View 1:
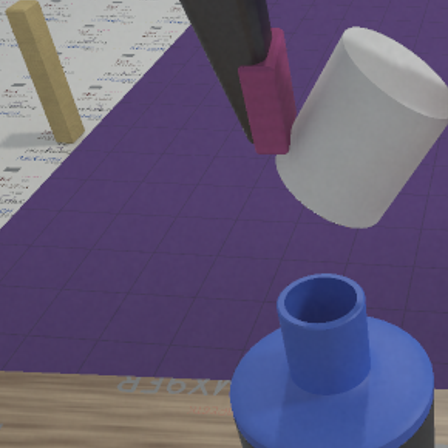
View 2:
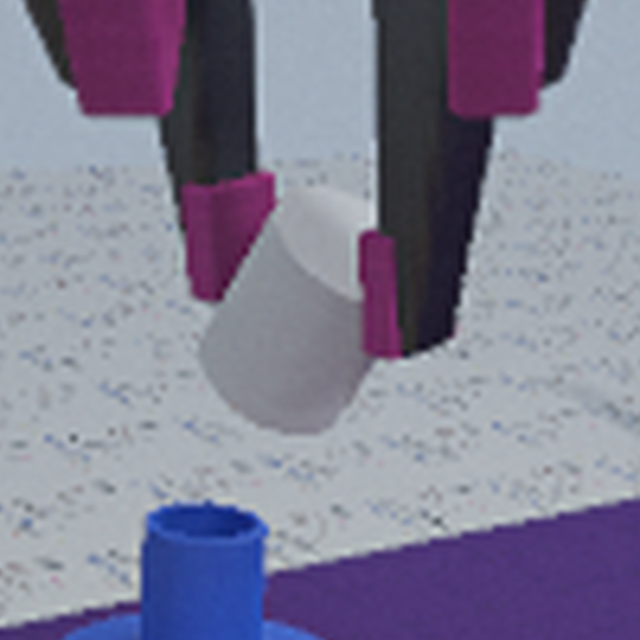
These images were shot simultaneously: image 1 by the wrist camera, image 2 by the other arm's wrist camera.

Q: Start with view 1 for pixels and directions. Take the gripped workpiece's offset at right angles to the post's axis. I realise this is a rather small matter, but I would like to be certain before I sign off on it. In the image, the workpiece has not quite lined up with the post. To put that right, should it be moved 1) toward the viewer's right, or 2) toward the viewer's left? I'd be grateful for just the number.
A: 2

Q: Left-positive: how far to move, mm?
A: 4.1 mm

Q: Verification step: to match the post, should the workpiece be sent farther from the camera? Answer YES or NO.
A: NO

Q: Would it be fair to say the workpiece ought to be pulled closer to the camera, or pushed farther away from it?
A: pulled

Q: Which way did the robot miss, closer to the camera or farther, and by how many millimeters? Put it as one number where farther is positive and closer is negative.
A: +6.9 mm

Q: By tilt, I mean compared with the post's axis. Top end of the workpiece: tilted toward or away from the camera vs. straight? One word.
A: toward

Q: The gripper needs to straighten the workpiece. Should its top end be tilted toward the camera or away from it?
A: away

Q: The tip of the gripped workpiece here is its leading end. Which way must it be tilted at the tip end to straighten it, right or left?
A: right

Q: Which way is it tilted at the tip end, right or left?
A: left
